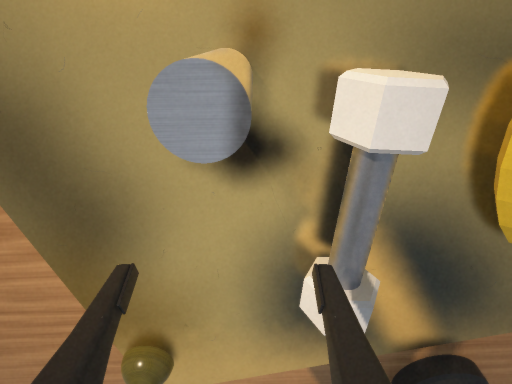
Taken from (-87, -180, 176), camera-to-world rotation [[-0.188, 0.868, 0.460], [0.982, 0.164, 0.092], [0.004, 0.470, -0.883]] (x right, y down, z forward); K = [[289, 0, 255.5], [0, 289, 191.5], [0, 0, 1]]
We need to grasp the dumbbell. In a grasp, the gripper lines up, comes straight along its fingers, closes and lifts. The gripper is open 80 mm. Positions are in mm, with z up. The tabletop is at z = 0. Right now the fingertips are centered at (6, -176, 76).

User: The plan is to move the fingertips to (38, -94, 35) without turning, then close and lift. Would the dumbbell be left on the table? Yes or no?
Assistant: Yes
